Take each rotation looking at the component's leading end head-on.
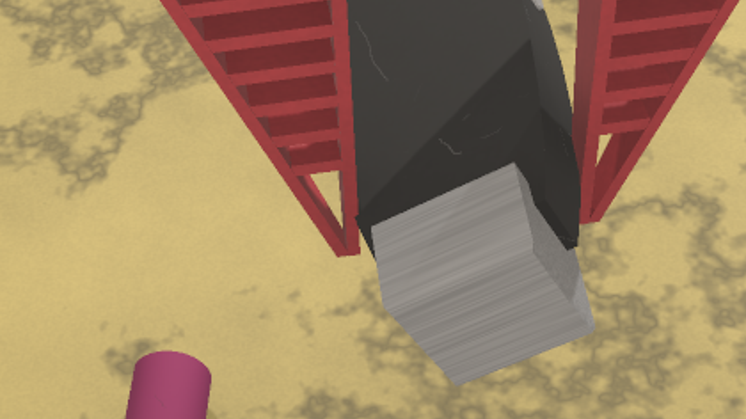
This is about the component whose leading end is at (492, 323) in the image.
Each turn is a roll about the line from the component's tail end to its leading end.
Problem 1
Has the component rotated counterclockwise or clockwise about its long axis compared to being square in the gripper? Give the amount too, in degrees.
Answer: 27° counterclockwise
